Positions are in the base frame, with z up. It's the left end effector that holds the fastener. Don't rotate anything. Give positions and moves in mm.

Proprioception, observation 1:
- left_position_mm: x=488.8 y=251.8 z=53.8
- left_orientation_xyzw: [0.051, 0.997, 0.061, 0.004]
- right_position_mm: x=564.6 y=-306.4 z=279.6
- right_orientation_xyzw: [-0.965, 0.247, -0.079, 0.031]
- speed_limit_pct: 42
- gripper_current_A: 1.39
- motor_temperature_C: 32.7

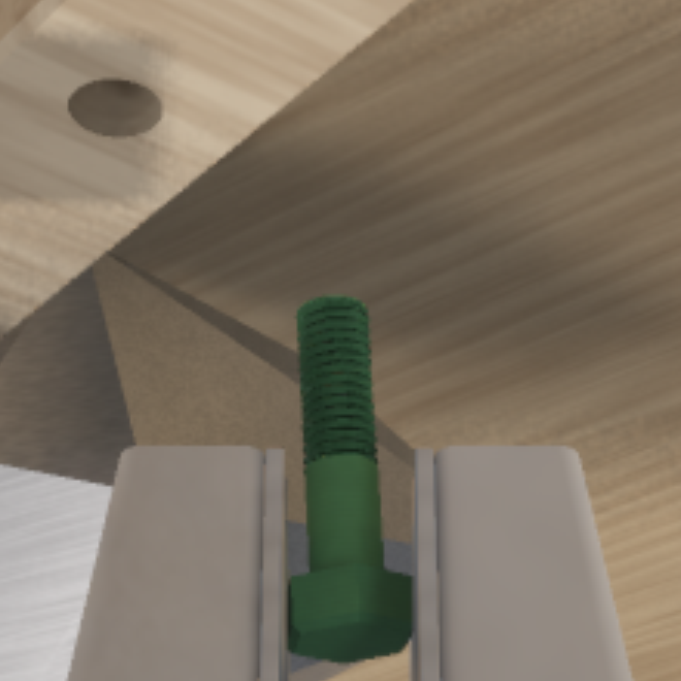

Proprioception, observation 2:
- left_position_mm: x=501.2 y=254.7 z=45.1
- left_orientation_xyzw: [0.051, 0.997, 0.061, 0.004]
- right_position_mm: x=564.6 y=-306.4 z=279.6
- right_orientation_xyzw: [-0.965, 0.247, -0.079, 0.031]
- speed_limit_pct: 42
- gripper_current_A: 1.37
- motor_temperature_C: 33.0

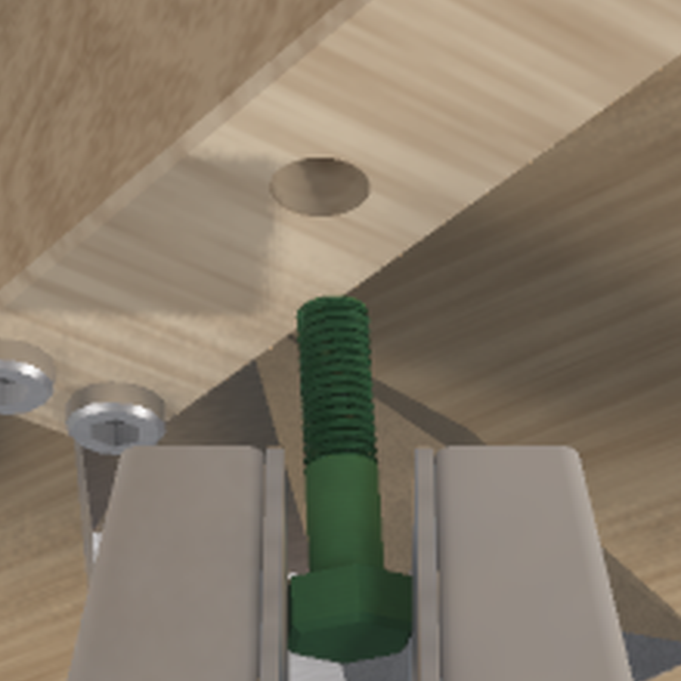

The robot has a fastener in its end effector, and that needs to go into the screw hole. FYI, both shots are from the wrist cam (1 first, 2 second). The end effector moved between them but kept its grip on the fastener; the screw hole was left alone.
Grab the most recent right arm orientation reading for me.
[-0.965, 0.247, -0.079, 0.031]
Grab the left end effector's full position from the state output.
x=501.2 y=254.7 z=45.1
